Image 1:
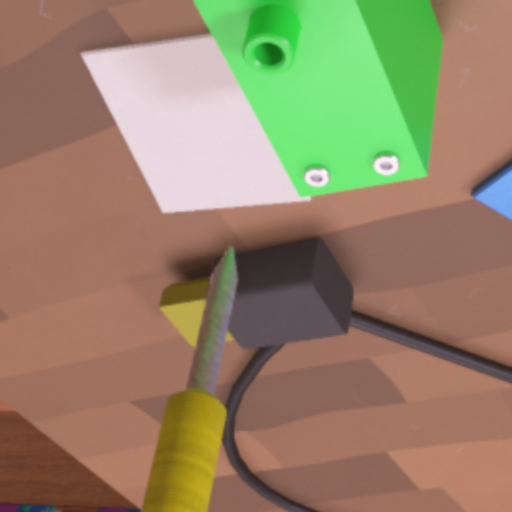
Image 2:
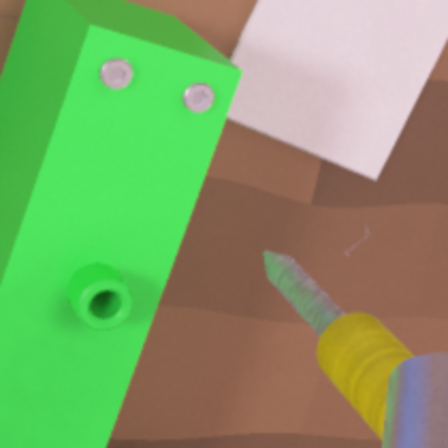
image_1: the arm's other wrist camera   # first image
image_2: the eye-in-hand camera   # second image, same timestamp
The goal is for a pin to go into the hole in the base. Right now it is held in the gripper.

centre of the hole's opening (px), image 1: [267, 56]
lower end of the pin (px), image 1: [231, 247]
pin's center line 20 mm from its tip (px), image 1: [208, 349]
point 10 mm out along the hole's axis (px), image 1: [257, 103]
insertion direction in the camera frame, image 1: [0.19, -0.84, 0.50]
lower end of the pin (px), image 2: [265, 252]
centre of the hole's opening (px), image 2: [106, 306]
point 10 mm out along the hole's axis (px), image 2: [124, 334]
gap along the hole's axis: 20.0 mm
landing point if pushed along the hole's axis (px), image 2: [218, 202]
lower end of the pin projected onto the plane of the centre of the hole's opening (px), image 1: [251, 155]
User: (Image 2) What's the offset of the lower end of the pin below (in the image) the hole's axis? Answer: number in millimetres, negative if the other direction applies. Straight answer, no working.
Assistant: -12.8
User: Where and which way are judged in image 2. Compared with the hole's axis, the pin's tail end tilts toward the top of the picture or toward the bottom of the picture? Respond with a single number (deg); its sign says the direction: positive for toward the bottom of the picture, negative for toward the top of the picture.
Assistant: +0.1
